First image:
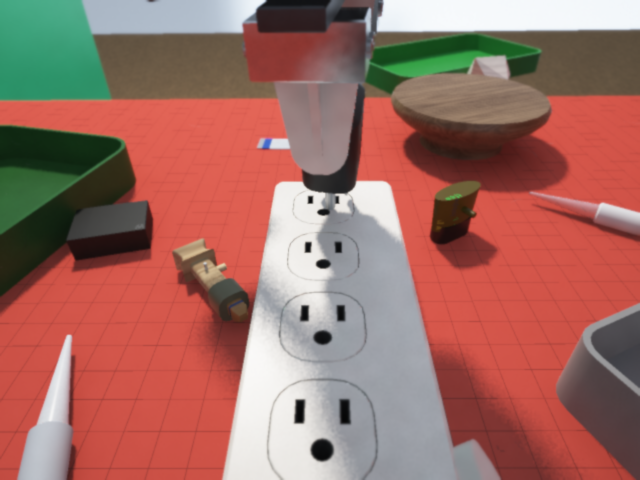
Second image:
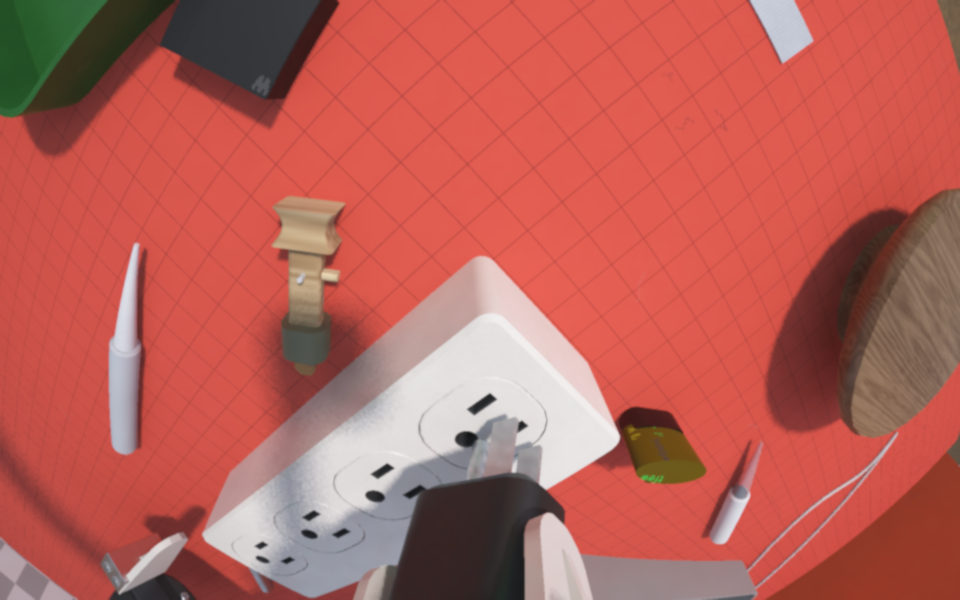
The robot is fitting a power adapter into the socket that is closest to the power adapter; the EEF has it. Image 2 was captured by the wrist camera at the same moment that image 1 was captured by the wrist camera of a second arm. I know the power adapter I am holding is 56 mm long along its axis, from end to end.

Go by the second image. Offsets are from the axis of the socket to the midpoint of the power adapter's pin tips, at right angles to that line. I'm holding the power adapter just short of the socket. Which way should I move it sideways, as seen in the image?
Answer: Left.
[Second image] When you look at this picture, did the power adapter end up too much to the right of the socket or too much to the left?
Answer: right
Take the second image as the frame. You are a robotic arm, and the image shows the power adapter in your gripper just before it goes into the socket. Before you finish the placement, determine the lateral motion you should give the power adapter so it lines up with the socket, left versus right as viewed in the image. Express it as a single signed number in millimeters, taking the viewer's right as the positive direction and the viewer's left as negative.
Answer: -4 mm
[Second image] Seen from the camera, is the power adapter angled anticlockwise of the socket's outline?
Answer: No
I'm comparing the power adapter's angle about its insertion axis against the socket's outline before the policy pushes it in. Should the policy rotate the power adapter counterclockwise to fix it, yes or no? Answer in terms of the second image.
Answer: Yes.
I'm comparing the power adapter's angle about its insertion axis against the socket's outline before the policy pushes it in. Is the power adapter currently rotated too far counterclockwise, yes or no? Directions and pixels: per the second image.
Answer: No.
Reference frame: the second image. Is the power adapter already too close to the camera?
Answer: No
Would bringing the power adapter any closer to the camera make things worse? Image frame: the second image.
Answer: No
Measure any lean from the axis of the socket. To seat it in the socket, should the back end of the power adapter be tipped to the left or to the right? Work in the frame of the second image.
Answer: right
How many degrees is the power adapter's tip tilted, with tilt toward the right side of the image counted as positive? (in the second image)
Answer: 13.2°
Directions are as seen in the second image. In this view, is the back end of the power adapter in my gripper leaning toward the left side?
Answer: Yes
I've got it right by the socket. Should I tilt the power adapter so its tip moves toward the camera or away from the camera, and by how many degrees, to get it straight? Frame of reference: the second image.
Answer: Tip away from the camera, 9.2°
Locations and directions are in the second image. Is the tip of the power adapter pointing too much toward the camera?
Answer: Yes
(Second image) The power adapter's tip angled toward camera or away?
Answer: toward
